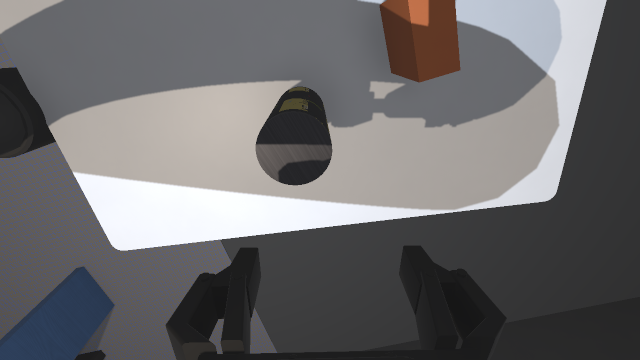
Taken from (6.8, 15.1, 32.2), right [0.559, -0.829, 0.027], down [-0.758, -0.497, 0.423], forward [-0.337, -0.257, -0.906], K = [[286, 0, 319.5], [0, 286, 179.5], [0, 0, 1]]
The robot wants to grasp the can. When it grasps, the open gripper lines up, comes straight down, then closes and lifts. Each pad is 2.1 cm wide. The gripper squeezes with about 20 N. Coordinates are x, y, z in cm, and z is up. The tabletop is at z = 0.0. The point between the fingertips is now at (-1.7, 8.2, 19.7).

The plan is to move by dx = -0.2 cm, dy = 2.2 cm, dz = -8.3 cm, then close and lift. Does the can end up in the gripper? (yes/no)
no

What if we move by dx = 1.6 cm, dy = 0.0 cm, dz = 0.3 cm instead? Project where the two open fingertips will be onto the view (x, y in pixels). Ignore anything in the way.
(273, 247) and (421, 245)

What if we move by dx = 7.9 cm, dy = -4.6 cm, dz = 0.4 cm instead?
(420, 201) and (577, 200)

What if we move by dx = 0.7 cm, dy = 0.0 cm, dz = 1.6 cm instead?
(261, 275) and (418, 273)

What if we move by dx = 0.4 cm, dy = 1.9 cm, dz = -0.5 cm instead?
(233, 237) and (376, 235)
